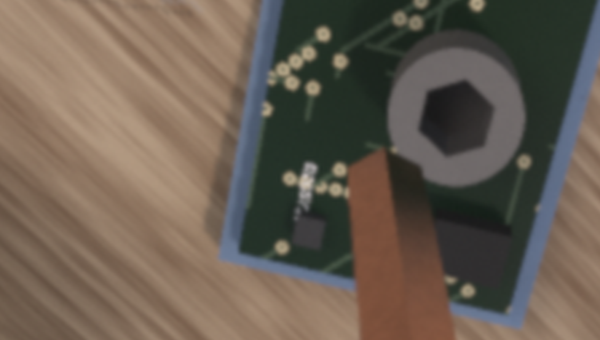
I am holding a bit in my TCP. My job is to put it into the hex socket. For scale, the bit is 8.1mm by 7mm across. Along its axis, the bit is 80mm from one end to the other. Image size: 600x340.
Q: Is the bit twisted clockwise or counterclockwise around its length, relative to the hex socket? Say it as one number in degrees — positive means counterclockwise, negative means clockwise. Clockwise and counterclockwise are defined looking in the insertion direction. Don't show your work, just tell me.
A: +14
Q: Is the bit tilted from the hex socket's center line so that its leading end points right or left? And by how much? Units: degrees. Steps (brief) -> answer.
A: Leading end at (384, 185)
30 mm back along its center line: (405, 338)
If it were straight, that would be at (368, 299)
The difference has a component of 36.3 px right
At about 13.07 px/mm, that's 36.3 / 13.07 = 2.8 mm
Its back end leans asin(2.8 / 30) = 5° that way, so its leading end points left
So: 5 deg left
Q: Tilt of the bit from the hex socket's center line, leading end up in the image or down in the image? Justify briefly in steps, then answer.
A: Leading end at (384, 185)
30 mm back along its center line: (405, 338)
If it were straight, that would be at (368, 299)
The difference has a component of 39.9 px down in the image
At about 12.2 px/mm, that's 39.9 / 12.2 = 3.3 mm
Its back end leans asin(3.3 / 30) = 6° that way, so its leading end points up in the image
So: Up
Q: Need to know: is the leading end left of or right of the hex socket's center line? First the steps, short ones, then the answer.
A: Leading end at (384, 185), hex socket at (456, 118)
Gap along the axis ≈ 24.6 mm
Pushed straight in, it lands at (394, 121)
Its miss has a component of 62.1 px left
Scale that way ≈ 8.98 px/mm
Offset = 62.1 / 8.98 = 6.9 mm
So: Left
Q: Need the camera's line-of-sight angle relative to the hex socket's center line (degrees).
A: 14
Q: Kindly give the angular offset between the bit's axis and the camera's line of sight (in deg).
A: 23
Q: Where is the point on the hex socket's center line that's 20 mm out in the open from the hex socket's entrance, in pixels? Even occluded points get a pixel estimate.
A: (457, 168)
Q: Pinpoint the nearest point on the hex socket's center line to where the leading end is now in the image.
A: (457, 182)
